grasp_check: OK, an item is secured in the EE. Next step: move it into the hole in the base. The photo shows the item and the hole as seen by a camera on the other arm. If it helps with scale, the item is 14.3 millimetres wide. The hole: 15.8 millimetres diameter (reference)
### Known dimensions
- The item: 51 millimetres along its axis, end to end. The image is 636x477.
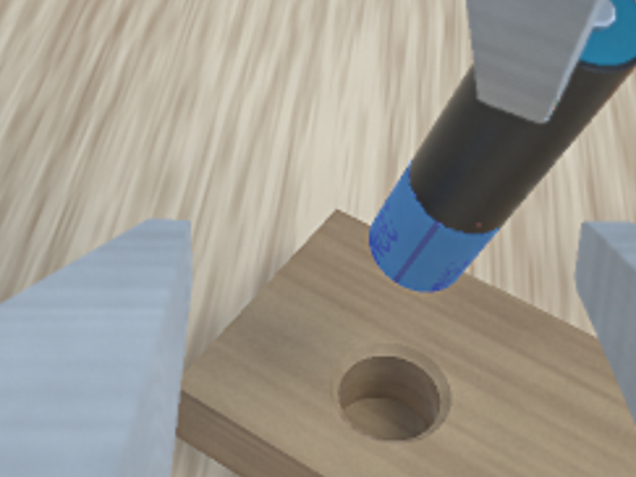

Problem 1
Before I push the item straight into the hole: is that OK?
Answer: No. Swing the item's back end 14 degrees left and 11 degrees farther from the camera, pivoting on its tip. Shift the item 5.5 mm closer to the camera. Then push it straight in.
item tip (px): (416, 247)
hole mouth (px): (390, 391)
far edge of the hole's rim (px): (398, 351)
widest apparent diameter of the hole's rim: 104 px
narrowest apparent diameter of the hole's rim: 83 px
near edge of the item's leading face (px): (405, 289)
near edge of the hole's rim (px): (382, 433)
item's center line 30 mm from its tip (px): (505, 125)
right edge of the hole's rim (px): (441, 402)
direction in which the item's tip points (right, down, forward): [-0.23, 0.50, 0.83]
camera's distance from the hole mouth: 16.7 cm
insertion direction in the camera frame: [-0.04, 0.71, 0.70]
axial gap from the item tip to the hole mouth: 26.6 mm
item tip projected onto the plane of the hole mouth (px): (394, 363)
